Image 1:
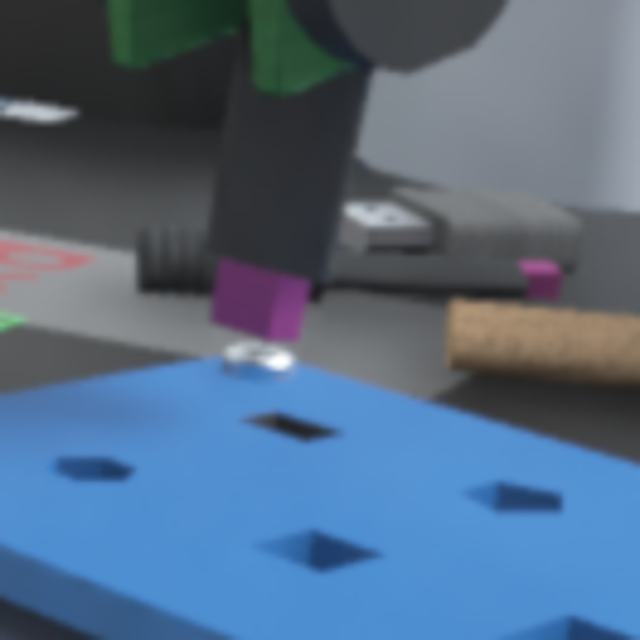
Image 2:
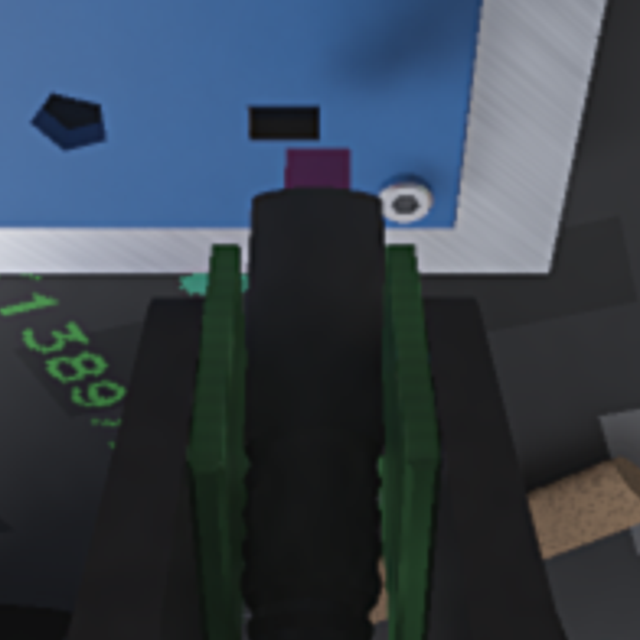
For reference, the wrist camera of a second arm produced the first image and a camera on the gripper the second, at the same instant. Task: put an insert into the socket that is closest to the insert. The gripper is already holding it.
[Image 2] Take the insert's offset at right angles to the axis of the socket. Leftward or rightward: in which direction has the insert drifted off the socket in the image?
Rightward
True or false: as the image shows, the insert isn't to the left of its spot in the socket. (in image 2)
True
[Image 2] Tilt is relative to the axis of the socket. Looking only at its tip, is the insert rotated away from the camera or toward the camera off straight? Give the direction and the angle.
Toward the camera, 8°
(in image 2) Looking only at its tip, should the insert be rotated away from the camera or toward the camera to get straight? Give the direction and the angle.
Away from the camera, 8°
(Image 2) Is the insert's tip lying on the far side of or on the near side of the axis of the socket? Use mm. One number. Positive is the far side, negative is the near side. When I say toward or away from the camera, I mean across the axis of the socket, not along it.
-1
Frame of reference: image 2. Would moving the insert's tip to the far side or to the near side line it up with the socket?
far side
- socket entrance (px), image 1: x=291, y=426
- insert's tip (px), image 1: x=253, y=332
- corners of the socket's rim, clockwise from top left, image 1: x=237, y=419, x=276, y=411, x=345, y=433, x=306, y=441
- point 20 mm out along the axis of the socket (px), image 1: x=317, y=146
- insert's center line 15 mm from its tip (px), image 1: x=293, y=121
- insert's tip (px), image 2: x=318, y=159
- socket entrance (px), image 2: x=284, y=123
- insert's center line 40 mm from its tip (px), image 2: x=311, y=585
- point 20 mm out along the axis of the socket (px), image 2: x=280, y=283
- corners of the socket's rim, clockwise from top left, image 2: x=248, y=106, x=319, y=106, x=319, y=139, x=250, y=139
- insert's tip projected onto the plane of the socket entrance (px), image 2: x=318, y=112
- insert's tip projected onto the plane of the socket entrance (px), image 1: x=245, y=418
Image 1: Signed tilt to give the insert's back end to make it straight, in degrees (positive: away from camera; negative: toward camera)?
-5°
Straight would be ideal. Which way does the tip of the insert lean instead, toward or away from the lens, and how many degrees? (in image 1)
Toward the lens, 5°
